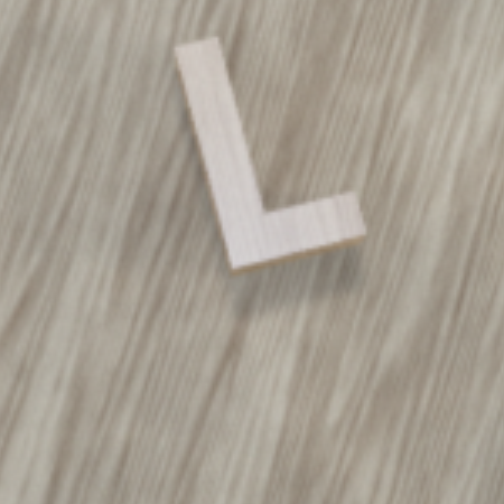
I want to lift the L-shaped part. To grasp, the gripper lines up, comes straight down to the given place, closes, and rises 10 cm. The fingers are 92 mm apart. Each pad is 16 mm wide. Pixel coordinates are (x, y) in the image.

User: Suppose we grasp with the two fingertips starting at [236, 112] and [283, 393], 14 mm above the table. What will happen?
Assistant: A finger hits the L-shaped part on the way in.
